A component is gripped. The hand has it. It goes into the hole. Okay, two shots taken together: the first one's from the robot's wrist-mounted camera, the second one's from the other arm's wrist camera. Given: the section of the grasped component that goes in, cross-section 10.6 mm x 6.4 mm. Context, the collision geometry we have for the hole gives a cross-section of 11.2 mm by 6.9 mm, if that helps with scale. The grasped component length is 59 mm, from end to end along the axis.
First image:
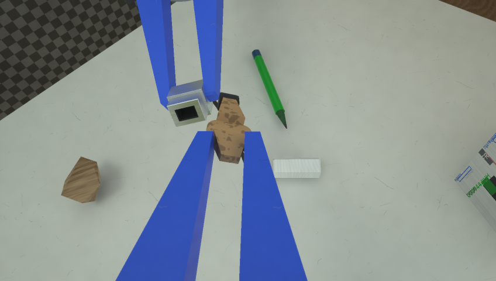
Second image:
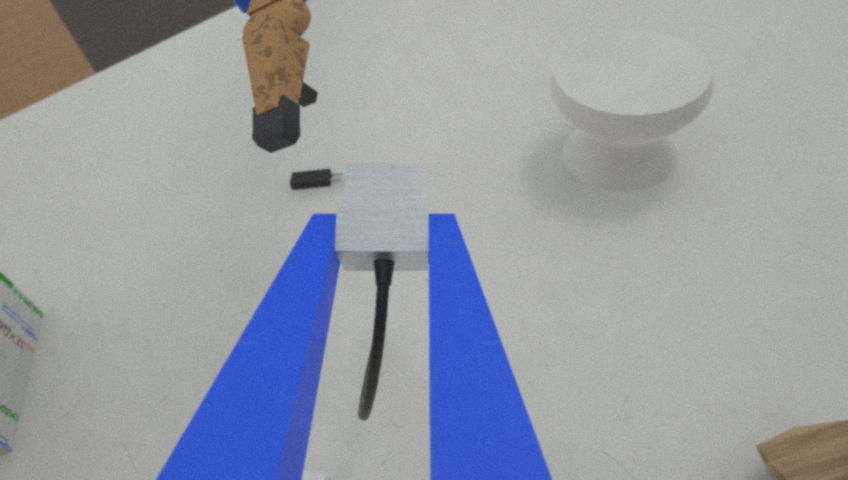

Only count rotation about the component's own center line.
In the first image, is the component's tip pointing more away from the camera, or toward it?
Away
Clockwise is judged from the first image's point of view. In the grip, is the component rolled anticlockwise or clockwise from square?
Clockwise
